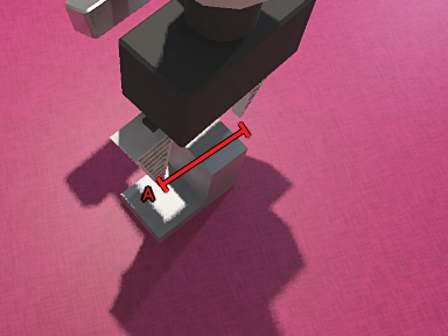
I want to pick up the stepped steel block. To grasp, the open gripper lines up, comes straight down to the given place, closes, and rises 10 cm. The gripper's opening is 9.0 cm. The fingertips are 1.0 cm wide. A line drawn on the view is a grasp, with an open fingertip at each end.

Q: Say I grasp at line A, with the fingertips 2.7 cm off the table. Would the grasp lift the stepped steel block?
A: Yes.
